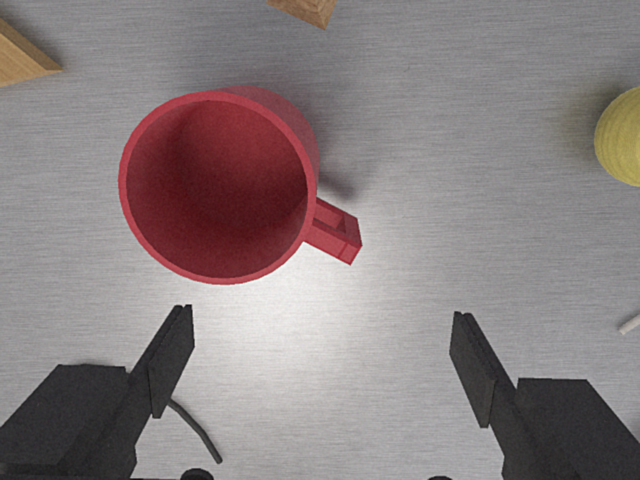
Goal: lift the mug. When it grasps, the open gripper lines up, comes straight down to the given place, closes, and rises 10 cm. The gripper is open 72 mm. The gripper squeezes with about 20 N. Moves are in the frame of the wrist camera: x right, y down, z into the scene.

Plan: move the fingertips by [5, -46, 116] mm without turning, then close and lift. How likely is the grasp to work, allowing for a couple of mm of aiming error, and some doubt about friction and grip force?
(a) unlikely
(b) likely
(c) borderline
b

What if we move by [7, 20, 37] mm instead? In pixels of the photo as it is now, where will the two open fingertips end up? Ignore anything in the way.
[241, 364] and [444, 370]

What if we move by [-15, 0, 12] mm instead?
[154, 318] and [389, 324]

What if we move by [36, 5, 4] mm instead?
[323, 338] and [572, 345]

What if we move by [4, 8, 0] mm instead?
[209, 354] and [466, 361]

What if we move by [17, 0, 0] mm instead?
[254, 325] and [511, 332]

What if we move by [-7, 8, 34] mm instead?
[197, 332] and [403, 338]

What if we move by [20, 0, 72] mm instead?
[282, 296] and [451, 300]
